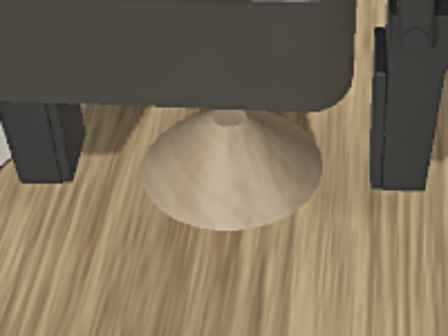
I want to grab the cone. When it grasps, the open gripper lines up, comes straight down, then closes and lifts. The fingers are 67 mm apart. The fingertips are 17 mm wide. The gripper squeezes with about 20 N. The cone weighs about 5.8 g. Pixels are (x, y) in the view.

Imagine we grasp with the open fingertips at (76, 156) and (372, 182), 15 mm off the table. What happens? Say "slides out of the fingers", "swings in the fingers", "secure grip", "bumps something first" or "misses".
misses
